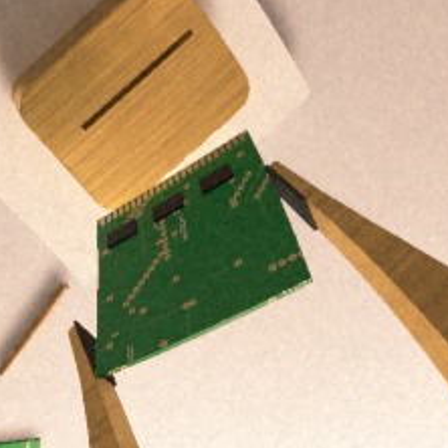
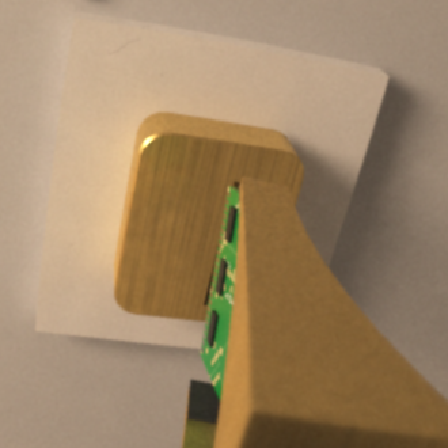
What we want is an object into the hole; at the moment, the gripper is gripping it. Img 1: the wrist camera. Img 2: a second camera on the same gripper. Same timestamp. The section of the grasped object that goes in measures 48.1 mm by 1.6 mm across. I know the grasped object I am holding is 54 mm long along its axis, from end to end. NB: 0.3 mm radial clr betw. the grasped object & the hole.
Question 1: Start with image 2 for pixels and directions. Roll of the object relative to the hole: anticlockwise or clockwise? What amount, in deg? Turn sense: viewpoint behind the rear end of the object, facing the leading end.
0°

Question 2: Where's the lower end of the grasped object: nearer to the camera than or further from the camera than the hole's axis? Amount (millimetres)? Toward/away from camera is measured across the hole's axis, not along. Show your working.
Image 2: leading end at (216, 272), hole at (221, 246)
Image 1: leading end at (171, 178), hole at (138, 79)
Let g be the gap along the axis, d the offset away from image 2's camera, and s the offset to the right in image 2
s ≈ -3.2 mm
In image 2 it looks 6.7 mm out along the axis: 0.52 g + 0.85 d + 0.01 s = 6.7
In image 1 it looks 17.2 mm across the axis (down is positive): -1.0 d + 0.07 s = 17.2
Solving: g = 41.4 mm, d = -17.4 mm
So: nearer, 17.4 mm

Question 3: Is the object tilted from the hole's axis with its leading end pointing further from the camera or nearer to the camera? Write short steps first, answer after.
If it were straight, the object would be seen about 33° from end-on
It's seen about 18° from end-on
Its rear end leans 33 - 18 = 15° nearer to the camera, so its leading end points further from the camera
So: further

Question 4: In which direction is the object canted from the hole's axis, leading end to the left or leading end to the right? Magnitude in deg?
left, 7°
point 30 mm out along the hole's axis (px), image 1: (175, 102)
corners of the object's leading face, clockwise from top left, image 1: (98, 219), (244, 129), (247, 134), (101, 223)
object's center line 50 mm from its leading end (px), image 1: (197, 319)
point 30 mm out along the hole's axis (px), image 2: (233, 296)
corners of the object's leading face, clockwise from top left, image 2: (228, 187), (233, 188), (205, 352), (200, 352)
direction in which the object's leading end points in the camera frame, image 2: [-0.20, -0.21, 0.96]
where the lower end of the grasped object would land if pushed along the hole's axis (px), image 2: (200, 203)
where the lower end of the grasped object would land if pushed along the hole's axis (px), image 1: (123, 131)
